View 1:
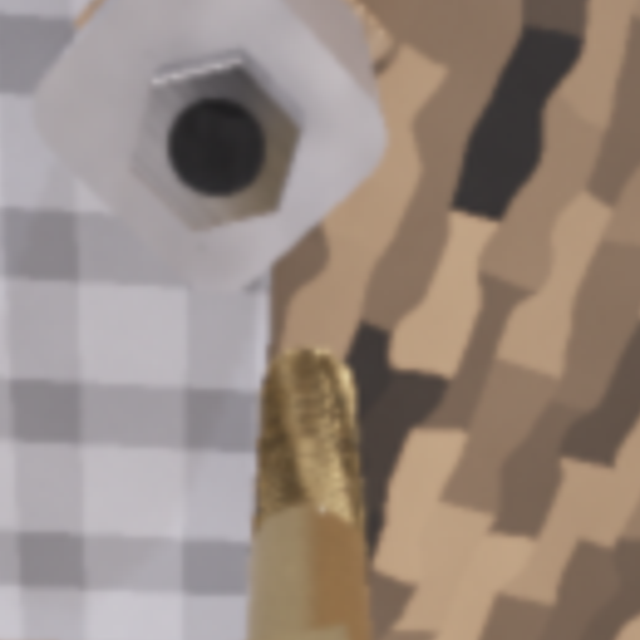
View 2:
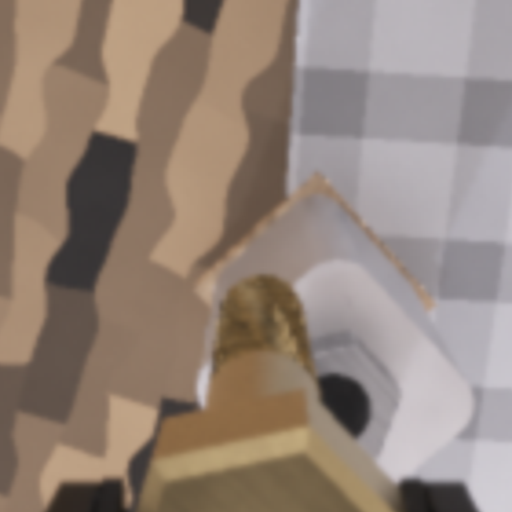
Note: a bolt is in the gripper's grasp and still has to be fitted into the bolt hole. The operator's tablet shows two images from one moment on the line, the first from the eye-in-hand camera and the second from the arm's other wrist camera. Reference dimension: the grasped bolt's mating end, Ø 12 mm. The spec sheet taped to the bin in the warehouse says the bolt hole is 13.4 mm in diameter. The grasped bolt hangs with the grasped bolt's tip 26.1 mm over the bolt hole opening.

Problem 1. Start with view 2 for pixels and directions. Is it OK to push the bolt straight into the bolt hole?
No. Shift the bolt 8.8 mm to the right and 24.7 mm away from the viewer. Then push it straight in.
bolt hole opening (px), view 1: (216, 148)
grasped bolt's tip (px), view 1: (306, 388)
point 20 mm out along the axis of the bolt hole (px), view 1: (207, 189)
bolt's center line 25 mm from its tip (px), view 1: (307, 485)
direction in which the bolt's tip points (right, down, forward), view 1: [-0.03, -0.50, 0.87]
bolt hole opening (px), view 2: (332, 411)
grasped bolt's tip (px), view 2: (262, 316)
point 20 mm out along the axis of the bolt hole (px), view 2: (340, 457)
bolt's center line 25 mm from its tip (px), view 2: (262, 366)
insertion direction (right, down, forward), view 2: [0.00, -0.38, 0.92]
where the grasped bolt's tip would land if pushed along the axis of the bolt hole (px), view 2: (261, 273)
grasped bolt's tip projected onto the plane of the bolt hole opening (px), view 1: (306, 314)
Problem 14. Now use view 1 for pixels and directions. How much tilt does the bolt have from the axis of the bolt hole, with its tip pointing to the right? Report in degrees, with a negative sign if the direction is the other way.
0
